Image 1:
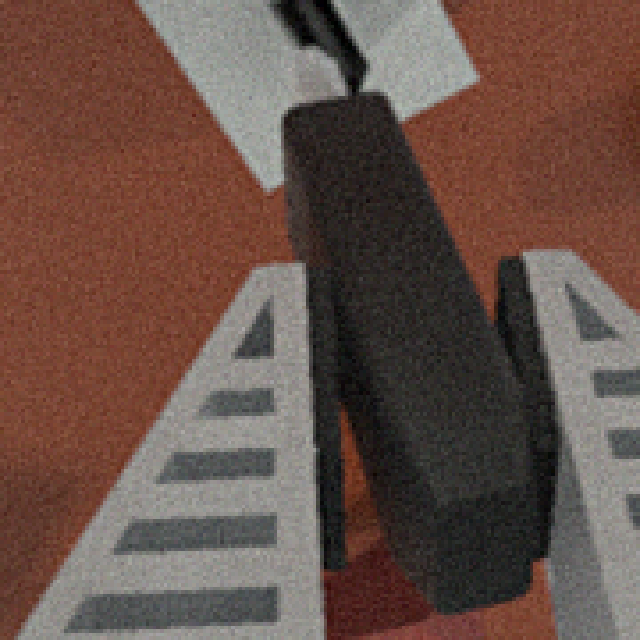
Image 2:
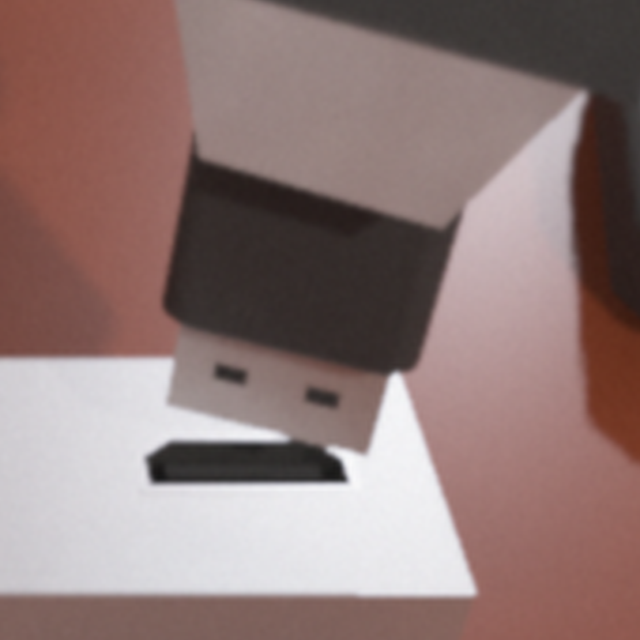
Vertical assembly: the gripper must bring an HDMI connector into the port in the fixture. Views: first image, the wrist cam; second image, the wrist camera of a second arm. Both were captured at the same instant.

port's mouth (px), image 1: [327, 43]
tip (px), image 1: [313, 106]
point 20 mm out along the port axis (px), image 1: [382, 174]
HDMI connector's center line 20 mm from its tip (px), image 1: [369, 253]
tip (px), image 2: [271, 414]
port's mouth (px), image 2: [244, 462]
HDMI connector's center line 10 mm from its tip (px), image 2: [299, 298]
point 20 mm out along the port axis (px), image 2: [297, 238]
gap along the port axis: 0.008 m
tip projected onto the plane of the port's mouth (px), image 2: [251, 496]
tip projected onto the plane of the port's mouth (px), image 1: [294, 59]

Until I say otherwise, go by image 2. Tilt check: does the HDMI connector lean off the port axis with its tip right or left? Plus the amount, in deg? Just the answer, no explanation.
0°

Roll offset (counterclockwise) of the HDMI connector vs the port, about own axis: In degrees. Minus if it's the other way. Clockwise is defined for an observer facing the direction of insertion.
-22

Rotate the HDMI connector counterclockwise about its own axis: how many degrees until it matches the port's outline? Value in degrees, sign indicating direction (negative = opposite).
+22

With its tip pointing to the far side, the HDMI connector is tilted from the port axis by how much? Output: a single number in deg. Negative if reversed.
0

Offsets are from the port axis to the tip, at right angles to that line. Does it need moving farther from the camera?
Yes.

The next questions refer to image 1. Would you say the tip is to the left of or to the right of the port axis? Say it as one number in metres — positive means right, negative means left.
-0.004
